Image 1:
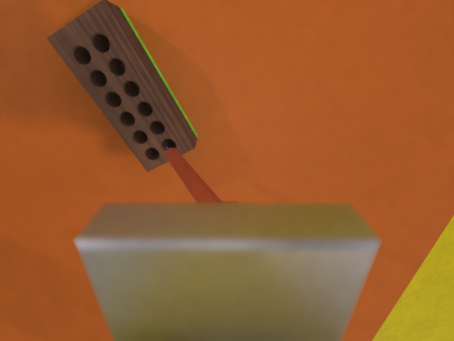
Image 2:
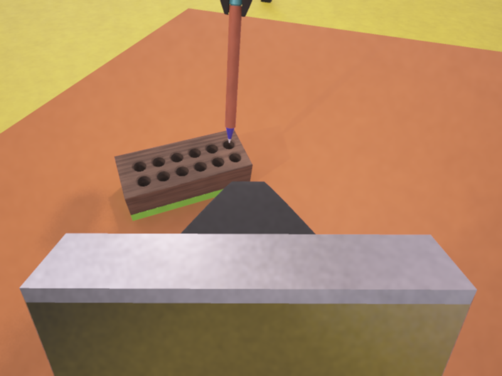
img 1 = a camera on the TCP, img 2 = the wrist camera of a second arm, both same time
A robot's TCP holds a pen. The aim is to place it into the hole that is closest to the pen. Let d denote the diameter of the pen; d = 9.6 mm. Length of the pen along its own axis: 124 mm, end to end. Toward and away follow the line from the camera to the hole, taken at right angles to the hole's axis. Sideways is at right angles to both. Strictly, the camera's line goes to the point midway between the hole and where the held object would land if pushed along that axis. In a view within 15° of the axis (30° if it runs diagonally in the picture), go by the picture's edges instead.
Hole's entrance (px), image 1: (168, 145)
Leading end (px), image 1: (167, 147)
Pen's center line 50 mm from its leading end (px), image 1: (184, 170)
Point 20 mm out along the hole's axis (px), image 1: (163, 155)
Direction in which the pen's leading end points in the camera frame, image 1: [-0.44, -0.36, 0.82]
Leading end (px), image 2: (229, 142)
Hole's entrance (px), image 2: (228, 144)
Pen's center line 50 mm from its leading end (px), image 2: (232, 88)
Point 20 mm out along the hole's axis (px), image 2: (229, 128)
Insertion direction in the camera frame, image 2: [-0.09, 0.57, 0.81]
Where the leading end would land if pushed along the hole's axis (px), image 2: (229, 144)
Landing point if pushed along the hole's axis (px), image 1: (167, 146)

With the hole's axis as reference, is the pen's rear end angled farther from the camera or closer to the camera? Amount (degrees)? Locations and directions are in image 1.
Closer, 15°

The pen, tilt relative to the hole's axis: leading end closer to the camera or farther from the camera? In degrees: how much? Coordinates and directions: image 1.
Farther, 15°

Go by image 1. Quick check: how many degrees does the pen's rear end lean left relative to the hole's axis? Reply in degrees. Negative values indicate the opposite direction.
-18

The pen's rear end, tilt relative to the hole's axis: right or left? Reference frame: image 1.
Right
